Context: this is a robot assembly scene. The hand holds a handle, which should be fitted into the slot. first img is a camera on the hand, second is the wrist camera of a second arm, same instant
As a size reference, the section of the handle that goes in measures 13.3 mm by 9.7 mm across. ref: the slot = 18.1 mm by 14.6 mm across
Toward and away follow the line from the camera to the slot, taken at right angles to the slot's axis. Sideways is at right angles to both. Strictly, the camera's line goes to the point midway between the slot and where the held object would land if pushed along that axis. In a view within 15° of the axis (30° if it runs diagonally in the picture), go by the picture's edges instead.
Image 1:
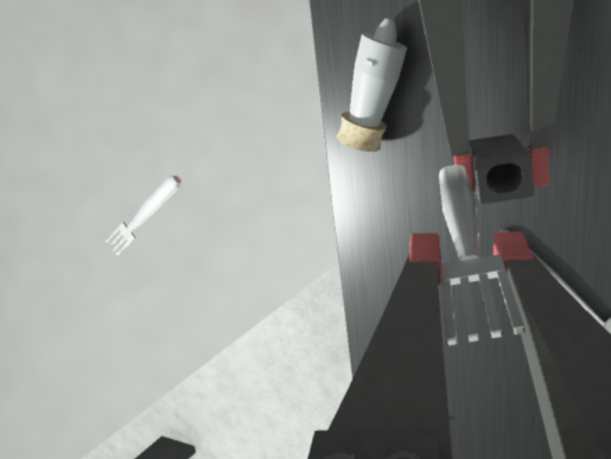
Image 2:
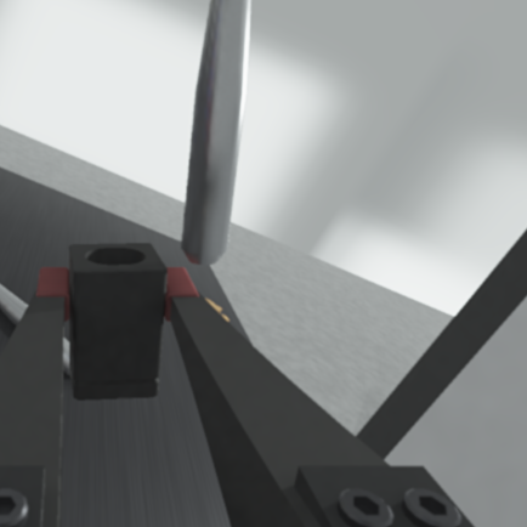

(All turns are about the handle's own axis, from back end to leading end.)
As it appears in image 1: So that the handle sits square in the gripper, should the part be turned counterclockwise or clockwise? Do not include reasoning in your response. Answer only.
Clockwise
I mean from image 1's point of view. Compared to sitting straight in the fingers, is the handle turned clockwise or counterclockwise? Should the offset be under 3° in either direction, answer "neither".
Counterclockwise
